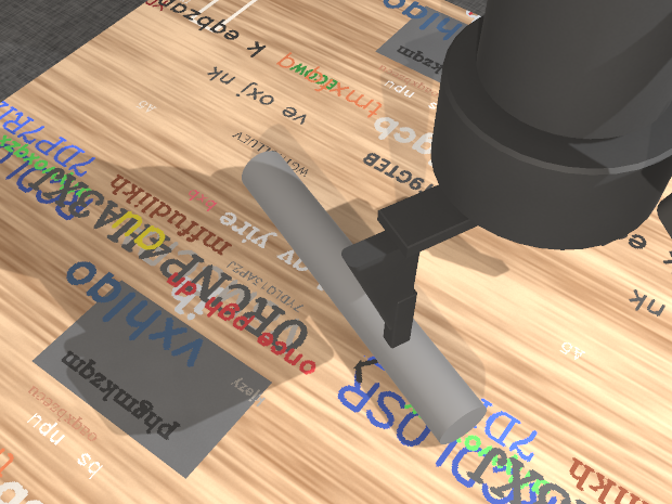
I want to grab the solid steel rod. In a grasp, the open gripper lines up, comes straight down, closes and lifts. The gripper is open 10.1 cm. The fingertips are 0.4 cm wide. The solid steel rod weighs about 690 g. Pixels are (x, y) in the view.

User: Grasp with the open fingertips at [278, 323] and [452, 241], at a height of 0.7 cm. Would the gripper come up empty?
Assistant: No.
